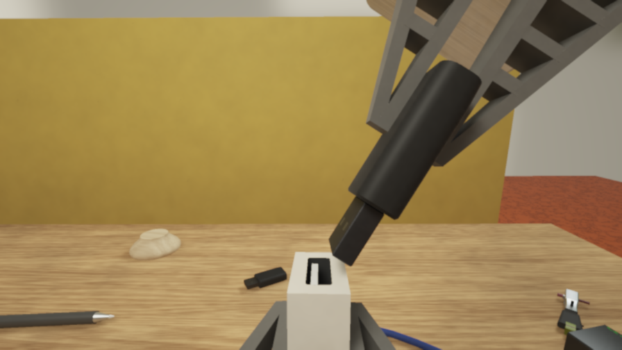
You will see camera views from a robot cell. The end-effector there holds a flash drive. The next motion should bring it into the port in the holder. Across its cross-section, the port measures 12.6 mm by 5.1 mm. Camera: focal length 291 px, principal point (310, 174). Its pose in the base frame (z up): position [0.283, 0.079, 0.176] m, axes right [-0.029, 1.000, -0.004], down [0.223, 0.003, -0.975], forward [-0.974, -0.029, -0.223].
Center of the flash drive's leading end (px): (338, 252)
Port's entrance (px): (318, 269)
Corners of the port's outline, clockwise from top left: (307, 257), (329, 257), (332, 285), (305, 284)
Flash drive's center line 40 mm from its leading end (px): (441, 89)
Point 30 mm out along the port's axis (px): (319, 125)
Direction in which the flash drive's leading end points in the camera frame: [-0.53, 0.85, 0.03]
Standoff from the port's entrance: 3.8 mm
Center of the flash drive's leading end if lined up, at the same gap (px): (318, 252)
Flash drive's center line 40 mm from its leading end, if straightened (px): (341, 53)
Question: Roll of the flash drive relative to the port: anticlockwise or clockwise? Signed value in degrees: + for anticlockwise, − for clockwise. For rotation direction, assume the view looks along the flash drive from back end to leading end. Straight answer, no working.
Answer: 0
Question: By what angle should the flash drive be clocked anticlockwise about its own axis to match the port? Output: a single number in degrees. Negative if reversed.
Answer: 0
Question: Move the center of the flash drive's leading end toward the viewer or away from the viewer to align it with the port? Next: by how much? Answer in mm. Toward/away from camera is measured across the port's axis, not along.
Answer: Toward, 0.5 mm
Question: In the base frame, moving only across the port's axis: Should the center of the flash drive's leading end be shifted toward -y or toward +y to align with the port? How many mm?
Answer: -y, 4.1 mm
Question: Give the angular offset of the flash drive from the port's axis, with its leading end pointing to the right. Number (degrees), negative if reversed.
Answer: -31
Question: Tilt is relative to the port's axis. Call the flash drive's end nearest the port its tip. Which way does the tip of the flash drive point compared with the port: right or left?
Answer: Left
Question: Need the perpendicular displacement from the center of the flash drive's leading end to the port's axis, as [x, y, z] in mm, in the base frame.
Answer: [0.3, -4.1, 0.0]
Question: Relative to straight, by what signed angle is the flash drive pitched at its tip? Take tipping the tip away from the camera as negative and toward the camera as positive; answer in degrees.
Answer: +8°
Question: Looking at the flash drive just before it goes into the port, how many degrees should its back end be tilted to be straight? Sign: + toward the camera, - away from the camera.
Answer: +8°
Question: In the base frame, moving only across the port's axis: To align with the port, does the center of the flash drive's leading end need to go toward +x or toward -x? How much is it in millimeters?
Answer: +x, 0.3 mm
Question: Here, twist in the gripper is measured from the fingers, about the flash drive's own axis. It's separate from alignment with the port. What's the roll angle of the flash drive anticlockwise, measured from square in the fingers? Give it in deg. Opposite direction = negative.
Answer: 0
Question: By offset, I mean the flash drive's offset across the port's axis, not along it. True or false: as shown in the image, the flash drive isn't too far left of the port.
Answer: True
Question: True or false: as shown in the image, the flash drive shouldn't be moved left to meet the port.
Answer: False
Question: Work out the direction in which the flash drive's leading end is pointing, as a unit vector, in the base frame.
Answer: [0.18, -0.53, -0.83]
